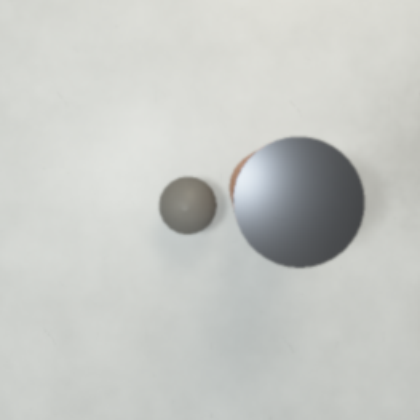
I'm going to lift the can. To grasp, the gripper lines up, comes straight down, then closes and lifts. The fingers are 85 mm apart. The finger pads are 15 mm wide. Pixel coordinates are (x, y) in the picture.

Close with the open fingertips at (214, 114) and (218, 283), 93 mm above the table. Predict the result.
A finger catches its edge, and pushes it aside.
